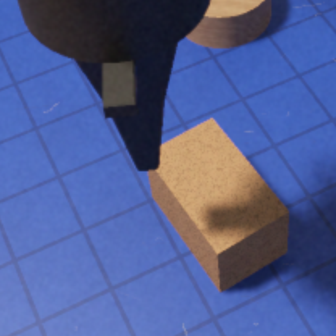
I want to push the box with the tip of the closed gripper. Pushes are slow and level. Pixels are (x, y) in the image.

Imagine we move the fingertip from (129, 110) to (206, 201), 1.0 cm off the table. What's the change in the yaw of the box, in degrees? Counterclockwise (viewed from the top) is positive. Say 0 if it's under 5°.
0
